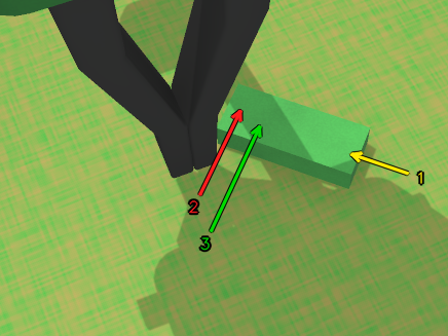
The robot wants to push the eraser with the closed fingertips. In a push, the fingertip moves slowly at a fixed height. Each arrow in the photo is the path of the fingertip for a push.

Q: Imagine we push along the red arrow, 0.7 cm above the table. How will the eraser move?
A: It slides, and turns clockwise by about 35° (seen from above).
